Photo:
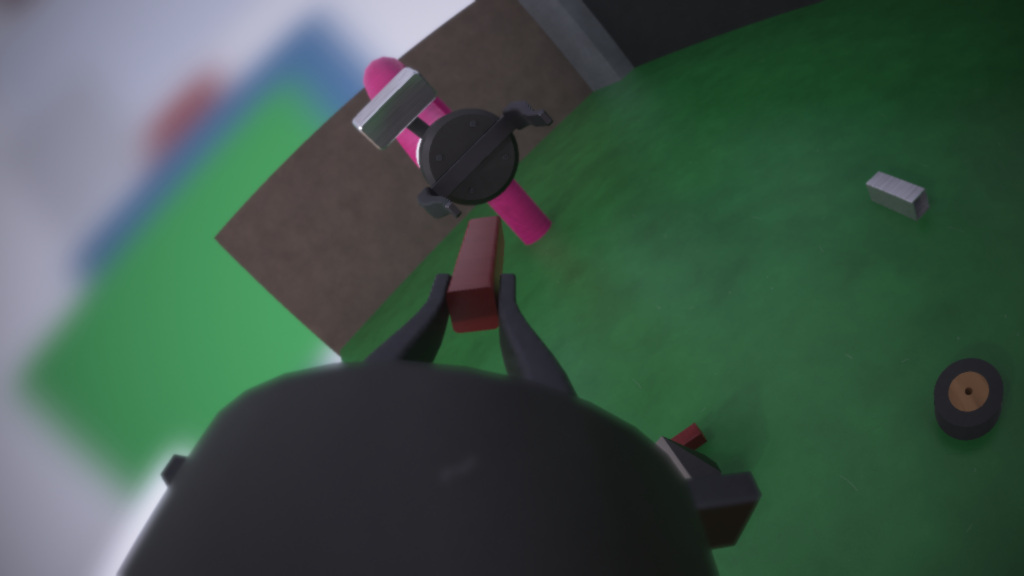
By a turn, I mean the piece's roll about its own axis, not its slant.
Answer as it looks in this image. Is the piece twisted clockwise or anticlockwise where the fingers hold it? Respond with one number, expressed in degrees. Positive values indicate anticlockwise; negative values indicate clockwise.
8
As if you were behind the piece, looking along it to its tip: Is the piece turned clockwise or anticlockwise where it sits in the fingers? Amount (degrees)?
8° anticlockwise
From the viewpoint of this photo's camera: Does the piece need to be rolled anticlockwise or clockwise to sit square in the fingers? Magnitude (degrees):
8° clockwise
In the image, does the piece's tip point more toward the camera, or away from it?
Away
